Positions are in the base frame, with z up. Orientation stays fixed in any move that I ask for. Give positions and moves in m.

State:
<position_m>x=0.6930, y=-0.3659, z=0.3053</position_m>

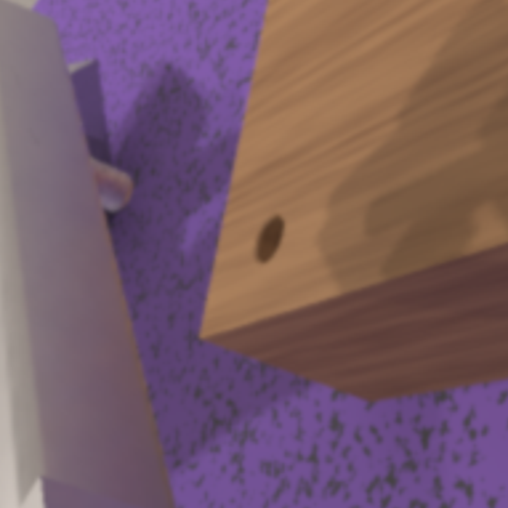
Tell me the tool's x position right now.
0.6930
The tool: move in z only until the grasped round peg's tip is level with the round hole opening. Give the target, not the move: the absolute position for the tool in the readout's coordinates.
x=0.6930, y=-0.3659, z=0.2845
